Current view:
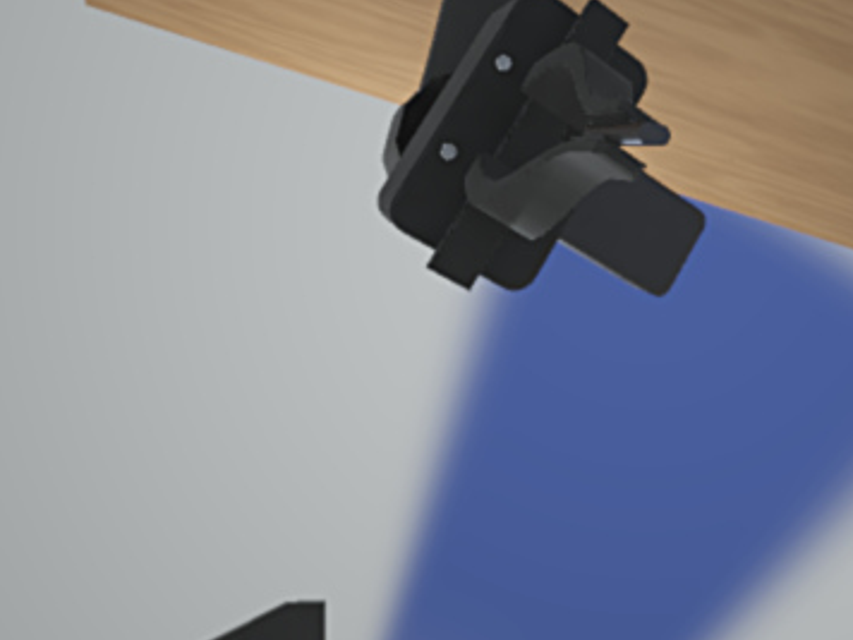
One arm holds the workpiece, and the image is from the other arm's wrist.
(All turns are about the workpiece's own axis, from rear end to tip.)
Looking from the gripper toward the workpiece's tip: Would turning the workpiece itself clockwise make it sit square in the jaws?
no
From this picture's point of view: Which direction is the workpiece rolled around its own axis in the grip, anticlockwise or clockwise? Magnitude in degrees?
anticlockwise, 26.9°
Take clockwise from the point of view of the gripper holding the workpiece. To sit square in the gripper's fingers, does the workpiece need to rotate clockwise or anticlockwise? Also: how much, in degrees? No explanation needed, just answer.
anticlockwise, 26.9°
